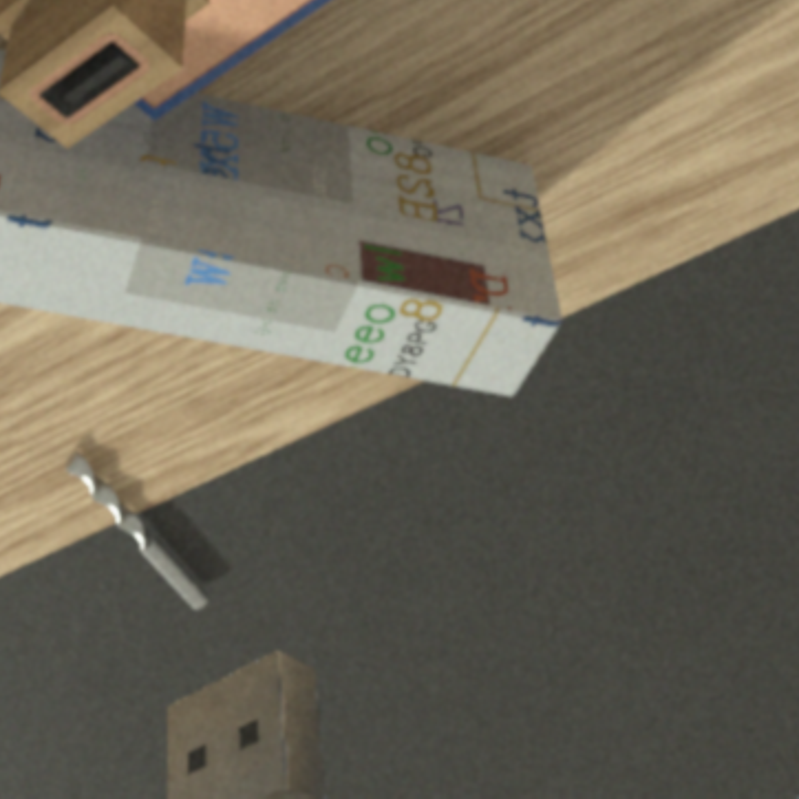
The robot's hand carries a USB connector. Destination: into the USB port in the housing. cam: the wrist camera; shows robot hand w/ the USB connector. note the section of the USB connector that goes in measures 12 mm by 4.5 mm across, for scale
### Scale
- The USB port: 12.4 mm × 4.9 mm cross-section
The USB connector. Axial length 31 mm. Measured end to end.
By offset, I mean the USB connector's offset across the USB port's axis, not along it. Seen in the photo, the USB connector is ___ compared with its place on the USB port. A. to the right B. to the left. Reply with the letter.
A
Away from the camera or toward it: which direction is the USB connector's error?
Toward the camera.
